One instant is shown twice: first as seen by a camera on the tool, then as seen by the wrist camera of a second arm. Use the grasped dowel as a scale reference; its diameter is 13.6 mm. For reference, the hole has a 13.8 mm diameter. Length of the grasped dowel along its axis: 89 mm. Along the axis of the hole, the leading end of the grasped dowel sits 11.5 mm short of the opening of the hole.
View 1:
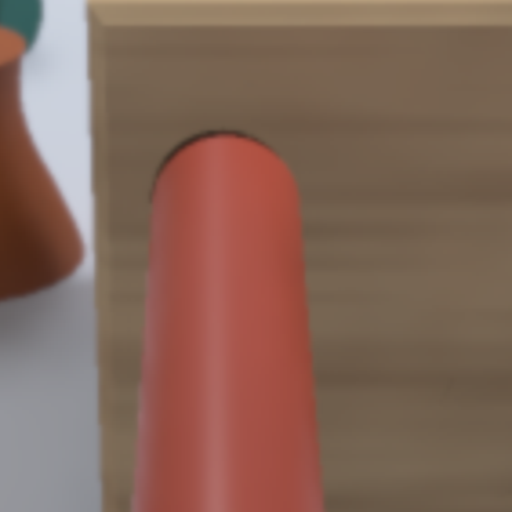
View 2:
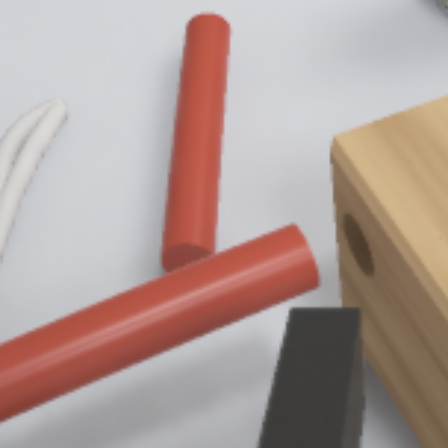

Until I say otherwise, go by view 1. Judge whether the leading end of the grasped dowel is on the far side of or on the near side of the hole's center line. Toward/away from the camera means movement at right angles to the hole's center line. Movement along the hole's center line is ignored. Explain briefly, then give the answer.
View 1: tip at [225, 207], hole at [222, 198]
View 2: tip at [305, 255], hole at [358, 245]
Let g be the gap along the axis, d the offset away from view 1's camera, and s the offset to the right in view 1
s ≈ 0.4 mm
In view 1 it looks 0.8 mm out along the axis: 0.37 g + 0.93 d = 0.8
In view 2 it looks 10.3 mm out along the axis: 0.96 g + 0.21 d - 0.16 s = 10.3
Solving: g = 11.6 mm, d = -3.8 mm
Answer: Near side
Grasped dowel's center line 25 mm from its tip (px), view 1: [226, 321]
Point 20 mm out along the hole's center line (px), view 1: [222, 281]
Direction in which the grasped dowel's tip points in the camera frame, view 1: [0.00, -0.54, 0.84]
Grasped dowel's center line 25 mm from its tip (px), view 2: [185, 304]
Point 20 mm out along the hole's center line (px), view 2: [265, 282]
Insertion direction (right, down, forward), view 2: [0.87, -0.39, 0.30]
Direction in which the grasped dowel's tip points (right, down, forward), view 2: [0.87, -0.39, 0.30]
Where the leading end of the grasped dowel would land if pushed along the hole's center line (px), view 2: [358, 234]
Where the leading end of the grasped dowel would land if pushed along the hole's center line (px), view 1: [225, 162]
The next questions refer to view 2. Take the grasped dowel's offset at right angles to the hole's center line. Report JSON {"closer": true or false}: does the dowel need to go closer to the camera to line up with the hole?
{"closer": false}
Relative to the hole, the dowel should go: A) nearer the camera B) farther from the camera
B
